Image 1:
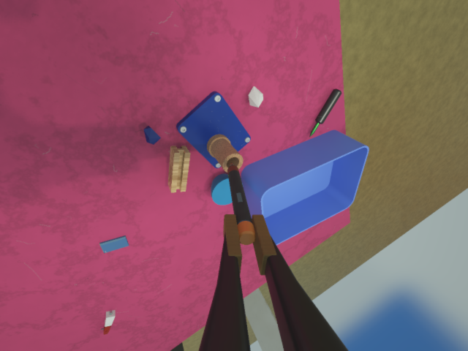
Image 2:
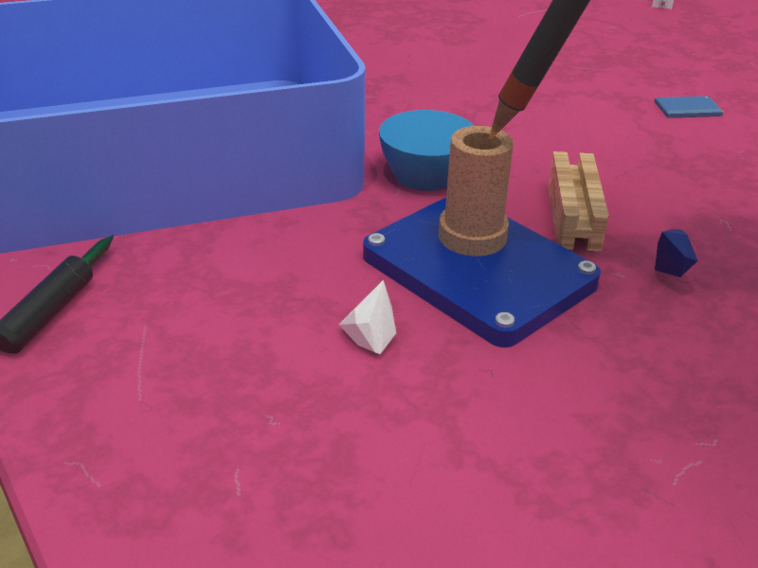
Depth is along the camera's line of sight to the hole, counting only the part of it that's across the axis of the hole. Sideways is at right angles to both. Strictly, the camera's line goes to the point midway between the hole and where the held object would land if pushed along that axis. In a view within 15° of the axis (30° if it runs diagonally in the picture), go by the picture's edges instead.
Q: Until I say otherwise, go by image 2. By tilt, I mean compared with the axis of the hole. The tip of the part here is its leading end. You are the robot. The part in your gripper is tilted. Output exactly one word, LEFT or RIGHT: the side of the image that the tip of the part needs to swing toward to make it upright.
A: RIGHT
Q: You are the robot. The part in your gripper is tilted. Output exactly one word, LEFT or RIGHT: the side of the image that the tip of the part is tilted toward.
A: LEFT
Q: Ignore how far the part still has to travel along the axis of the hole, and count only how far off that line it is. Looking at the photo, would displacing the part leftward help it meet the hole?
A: Yes
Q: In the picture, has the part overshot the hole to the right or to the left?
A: It has overshot to the right.
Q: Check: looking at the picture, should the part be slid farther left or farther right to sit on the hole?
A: Farther left
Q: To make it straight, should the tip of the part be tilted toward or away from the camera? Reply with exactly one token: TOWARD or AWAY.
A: TOWARD
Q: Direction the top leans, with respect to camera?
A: Toward the camera.
